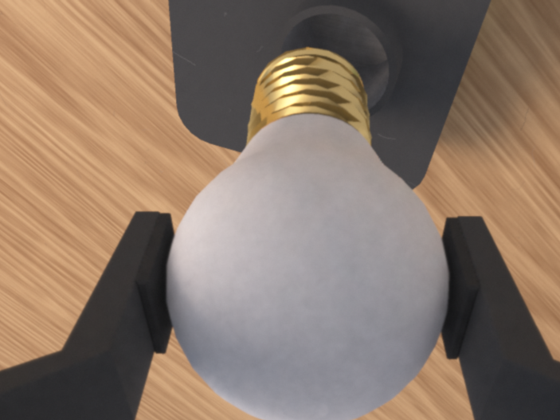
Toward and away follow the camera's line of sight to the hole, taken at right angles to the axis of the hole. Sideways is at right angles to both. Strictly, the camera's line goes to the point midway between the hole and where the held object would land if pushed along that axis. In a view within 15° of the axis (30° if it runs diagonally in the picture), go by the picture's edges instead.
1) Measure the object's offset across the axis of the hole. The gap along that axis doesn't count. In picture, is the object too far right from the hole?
No
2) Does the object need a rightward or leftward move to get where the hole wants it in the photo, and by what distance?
Rightward, 1.8 mm
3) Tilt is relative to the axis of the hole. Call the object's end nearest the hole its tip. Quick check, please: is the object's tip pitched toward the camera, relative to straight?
No
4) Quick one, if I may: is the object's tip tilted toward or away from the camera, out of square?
Away
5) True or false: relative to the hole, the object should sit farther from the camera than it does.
False
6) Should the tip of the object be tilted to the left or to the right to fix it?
The tip should be tilted to the right.
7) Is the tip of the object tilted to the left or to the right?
The tip is tilted to the left.
